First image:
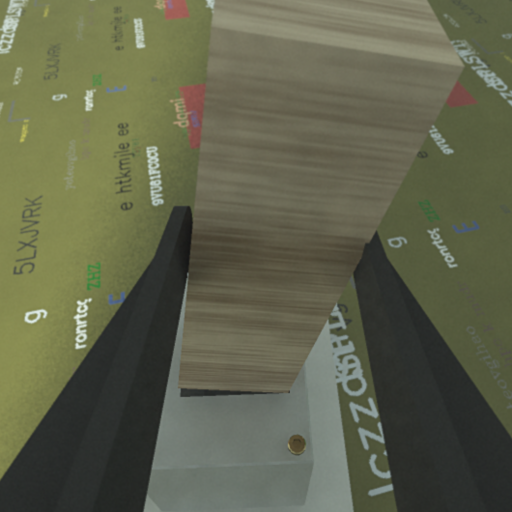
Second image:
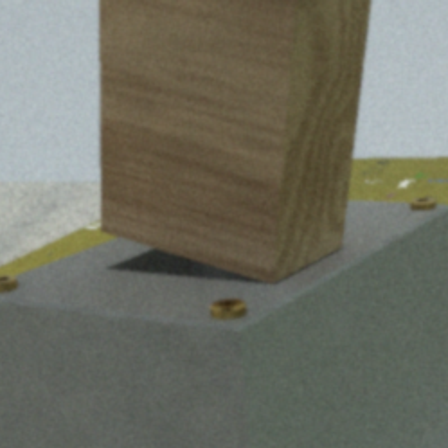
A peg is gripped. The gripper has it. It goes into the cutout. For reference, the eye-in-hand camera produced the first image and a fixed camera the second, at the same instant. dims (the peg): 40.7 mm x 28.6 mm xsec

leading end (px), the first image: (234,353)
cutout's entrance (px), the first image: (235,358)
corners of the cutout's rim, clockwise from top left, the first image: (186,326), (285,323), (289,393), (179,397)
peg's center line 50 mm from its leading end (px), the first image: (254,282)
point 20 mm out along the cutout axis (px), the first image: (232,333)
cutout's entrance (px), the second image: (225,258)
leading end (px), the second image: (223,239)
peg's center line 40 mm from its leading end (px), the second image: (235,33)
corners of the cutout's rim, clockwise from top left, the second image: (104,268), (185,236), (344,247), (275,284)
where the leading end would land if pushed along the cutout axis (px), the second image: (225,258)
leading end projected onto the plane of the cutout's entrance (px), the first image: (235,358)
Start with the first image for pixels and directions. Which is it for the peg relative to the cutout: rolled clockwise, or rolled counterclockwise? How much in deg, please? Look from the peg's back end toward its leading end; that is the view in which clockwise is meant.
clockwise, 1°
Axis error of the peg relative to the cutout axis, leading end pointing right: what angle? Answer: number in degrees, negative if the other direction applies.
-10
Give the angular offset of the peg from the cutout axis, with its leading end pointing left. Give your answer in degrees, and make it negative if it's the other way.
+10
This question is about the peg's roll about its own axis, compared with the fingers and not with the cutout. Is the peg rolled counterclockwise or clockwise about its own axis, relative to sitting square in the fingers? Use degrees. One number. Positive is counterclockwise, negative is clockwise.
+1
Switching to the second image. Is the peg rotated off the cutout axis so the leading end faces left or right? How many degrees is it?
left, 9°
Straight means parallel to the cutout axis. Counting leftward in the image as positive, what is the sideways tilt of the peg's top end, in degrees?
-9°
